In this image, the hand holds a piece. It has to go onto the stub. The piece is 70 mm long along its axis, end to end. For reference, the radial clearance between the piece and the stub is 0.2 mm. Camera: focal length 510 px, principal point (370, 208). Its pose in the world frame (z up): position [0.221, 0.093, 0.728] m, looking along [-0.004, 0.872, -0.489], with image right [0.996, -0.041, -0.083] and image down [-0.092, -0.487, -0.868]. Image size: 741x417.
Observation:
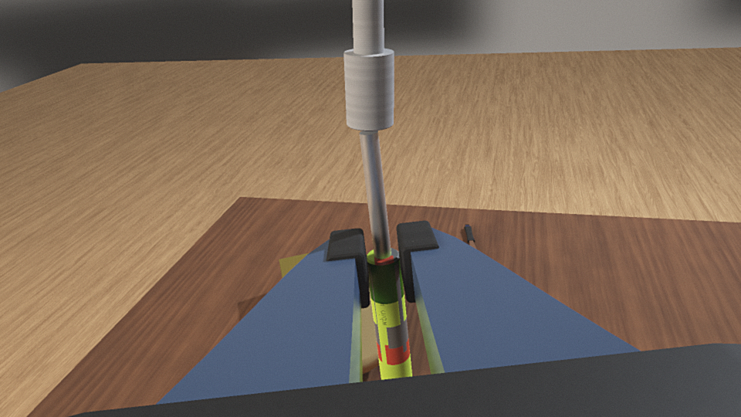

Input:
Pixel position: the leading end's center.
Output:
(370, 124)

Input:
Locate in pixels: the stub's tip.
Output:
(368, 132)

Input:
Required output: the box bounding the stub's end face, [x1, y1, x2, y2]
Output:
[359, 129, 378, 135]

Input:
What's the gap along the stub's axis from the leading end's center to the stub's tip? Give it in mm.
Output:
1.9 mm

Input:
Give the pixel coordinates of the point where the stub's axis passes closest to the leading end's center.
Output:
(367, 125)

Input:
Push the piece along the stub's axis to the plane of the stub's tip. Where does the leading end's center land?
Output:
(371, 131)

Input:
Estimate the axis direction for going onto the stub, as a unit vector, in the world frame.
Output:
[0.02, -0.10, -0.99]

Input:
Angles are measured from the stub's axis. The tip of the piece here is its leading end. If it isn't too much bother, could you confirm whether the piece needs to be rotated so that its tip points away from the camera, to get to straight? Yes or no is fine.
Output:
No

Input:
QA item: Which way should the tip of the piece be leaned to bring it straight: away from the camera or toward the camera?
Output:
The tip should be leaned 3° toward the camera.

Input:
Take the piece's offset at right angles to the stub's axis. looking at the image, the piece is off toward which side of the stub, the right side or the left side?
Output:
the right side

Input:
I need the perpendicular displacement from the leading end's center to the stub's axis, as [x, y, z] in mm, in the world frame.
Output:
[-0.6, -0.9, 0.1]

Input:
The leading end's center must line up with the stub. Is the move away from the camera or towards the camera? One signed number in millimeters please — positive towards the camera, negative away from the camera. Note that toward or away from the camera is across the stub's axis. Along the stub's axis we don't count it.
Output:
0.9

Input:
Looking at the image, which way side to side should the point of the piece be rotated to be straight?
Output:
Right

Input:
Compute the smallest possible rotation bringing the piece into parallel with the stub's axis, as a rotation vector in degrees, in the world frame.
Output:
[-3, -5, 0]
